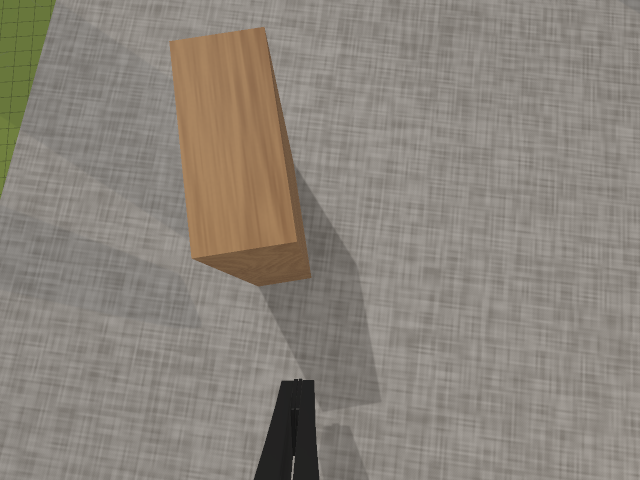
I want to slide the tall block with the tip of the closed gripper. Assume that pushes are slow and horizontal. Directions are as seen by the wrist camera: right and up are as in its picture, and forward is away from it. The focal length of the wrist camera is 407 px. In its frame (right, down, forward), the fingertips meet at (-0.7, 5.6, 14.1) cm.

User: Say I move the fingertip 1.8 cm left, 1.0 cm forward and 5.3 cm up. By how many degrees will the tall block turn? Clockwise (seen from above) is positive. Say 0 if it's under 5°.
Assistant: 12
